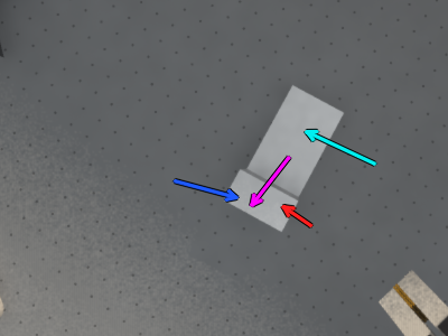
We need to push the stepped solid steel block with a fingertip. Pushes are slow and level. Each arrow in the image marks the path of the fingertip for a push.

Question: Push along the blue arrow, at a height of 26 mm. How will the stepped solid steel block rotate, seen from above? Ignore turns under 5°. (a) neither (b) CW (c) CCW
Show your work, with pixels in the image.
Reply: The push goes from (175, 181) to (236, 197).
In the image, it goes mostly right.
The center of mass is at (277, 173).
The push's line passes below the center of mass.
Pushing right, below the center of mass, turns it counterclockwise.
Answer: c
